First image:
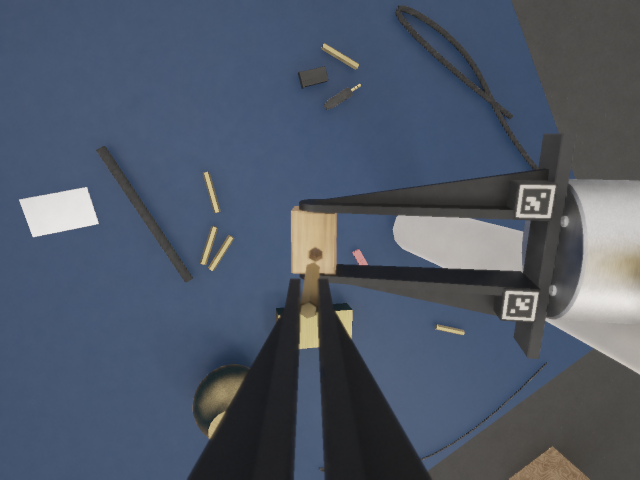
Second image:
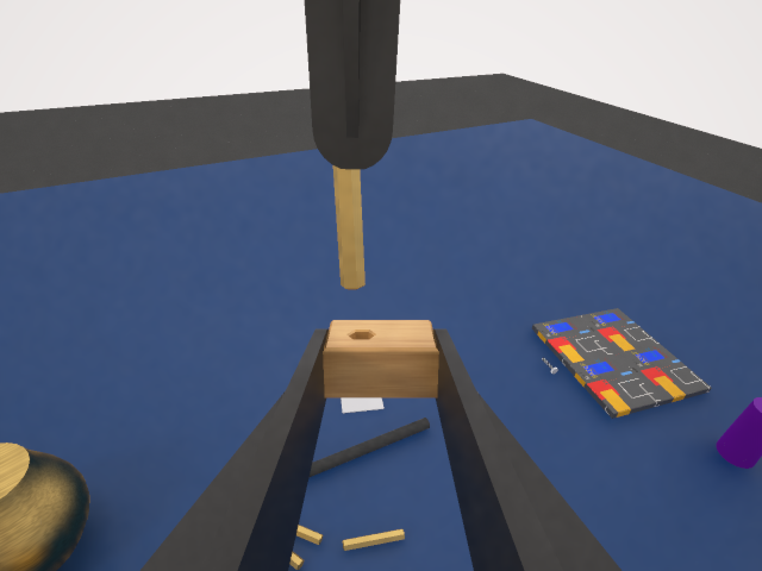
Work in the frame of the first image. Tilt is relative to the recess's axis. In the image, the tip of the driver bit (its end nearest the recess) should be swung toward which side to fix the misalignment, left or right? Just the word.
right
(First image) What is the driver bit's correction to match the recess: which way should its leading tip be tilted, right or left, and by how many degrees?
Right, 3 degrees
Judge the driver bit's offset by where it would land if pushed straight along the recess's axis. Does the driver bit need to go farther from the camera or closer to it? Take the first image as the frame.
Closer to the camera, by 2 mm.
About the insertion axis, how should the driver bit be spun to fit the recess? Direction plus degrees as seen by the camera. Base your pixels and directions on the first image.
CCW 7°
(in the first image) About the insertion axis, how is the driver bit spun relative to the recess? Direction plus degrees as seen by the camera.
CW 7°
